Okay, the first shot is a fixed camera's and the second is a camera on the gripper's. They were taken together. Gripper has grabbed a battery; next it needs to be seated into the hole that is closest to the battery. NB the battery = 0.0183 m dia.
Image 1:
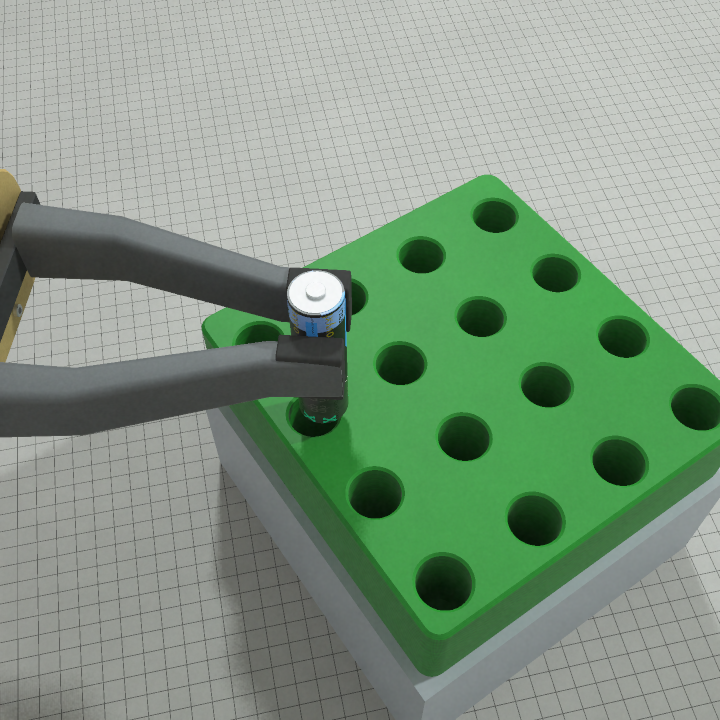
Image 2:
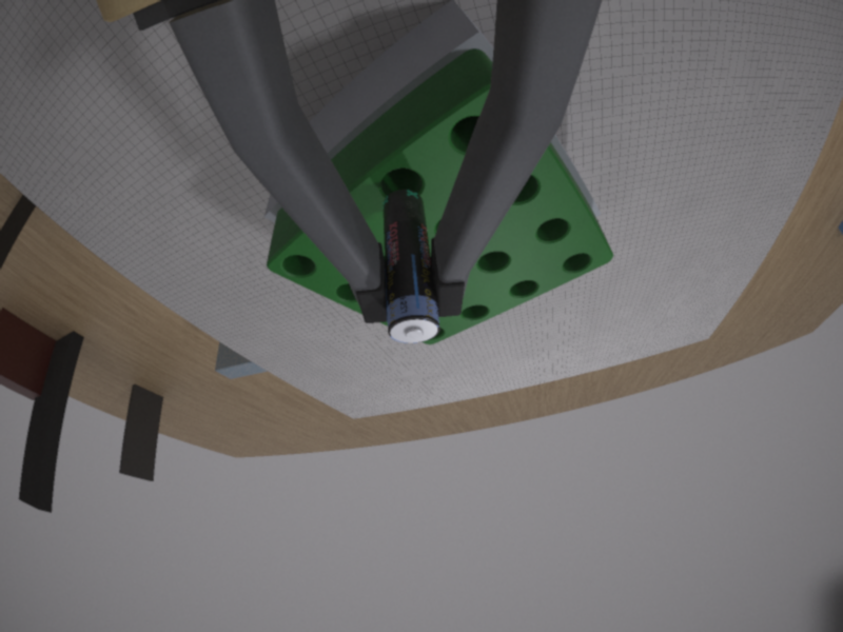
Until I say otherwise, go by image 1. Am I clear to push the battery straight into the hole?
Not yet. Shift the battery 4 mm left and 1 mm farther from the camera. Then guide it straight in.
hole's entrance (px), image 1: (313, 413)
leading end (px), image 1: (323, 402)
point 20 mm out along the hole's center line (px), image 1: (311, 384)
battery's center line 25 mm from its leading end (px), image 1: (321, 364)
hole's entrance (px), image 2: (401, 185)
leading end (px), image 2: (403, 204)
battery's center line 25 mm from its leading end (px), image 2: (406, 245)
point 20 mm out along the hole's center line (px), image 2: (404, 215)
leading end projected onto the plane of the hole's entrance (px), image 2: (402, 192)
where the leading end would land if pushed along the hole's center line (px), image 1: (324, 414)
